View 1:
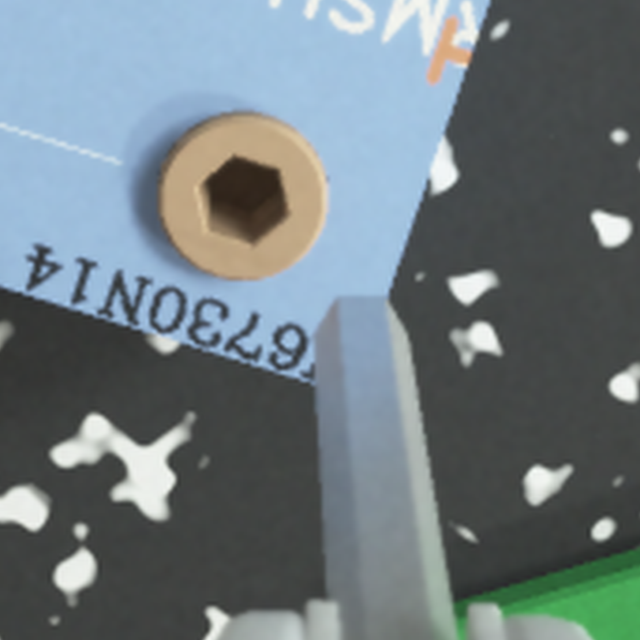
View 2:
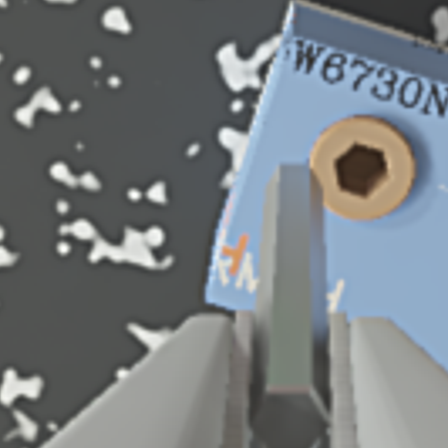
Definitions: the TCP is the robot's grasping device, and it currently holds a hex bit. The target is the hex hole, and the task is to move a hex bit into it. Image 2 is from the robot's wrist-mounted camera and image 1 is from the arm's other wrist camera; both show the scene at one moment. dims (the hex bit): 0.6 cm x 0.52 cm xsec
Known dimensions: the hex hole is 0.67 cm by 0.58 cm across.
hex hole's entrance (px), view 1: (242, 201)
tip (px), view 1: (360, 332)
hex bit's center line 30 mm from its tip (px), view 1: (384, 560)
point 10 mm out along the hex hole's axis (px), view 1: (240, 249)
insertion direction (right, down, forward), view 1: [0.01, -0.15, 0.99]
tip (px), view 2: (294, 186)
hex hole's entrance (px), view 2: (362, 170)
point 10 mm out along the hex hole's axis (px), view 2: (365, 194)
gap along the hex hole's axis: 17.2 mm
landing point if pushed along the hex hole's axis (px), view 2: (295, 145)
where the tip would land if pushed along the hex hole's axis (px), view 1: (350, 241)

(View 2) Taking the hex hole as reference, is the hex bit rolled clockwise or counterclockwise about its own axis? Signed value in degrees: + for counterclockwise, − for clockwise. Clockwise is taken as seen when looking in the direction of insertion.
17.2

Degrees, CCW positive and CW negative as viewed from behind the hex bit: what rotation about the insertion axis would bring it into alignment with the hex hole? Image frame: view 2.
-17.2°

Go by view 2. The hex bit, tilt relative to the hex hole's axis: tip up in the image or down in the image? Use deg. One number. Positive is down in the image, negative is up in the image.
0.0

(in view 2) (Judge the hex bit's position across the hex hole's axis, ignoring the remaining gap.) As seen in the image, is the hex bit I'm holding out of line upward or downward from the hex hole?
upward

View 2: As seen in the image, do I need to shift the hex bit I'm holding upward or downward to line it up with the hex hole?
downward
